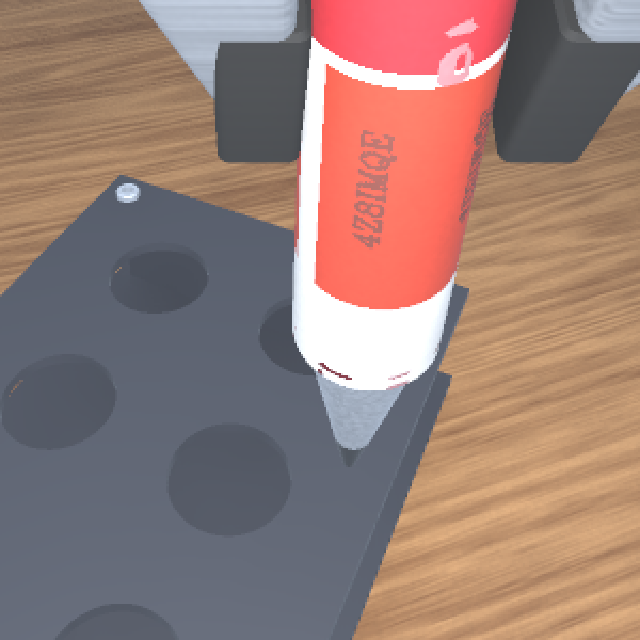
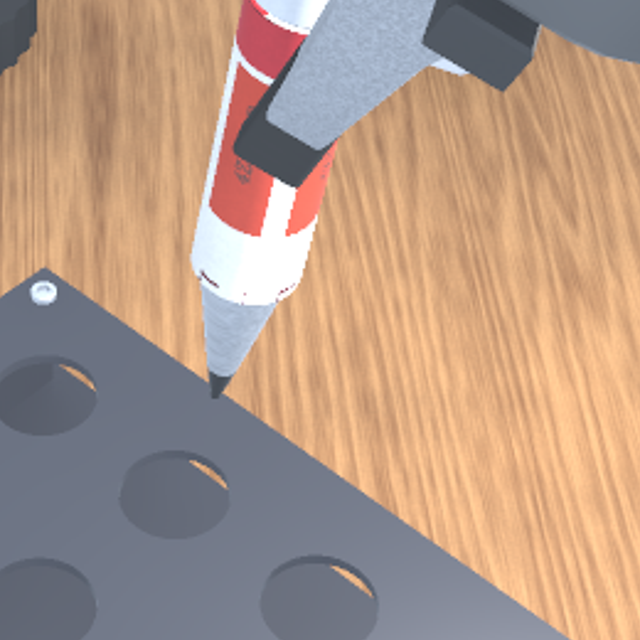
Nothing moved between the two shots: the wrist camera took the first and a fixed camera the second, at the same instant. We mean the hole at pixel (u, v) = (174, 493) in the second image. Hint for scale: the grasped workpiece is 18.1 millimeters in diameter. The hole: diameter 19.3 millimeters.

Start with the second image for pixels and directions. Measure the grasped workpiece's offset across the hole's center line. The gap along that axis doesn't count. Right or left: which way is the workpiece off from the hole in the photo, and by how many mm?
Right, 6.4 mm
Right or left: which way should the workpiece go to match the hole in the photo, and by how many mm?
Left, 6.4 mm
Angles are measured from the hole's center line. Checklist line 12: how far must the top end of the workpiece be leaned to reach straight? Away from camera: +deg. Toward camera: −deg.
3°
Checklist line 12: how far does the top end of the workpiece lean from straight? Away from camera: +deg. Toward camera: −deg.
-3°
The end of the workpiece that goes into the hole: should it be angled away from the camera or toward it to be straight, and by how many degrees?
Toward the camera, 3°
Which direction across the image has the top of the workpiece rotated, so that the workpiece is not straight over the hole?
Right
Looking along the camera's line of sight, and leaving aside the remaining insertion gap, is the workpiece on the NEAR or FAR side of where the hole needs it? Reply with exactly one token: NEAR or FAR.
FAR
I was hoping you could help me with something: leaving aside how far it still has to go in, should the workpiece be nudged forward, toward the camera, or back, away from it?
forward
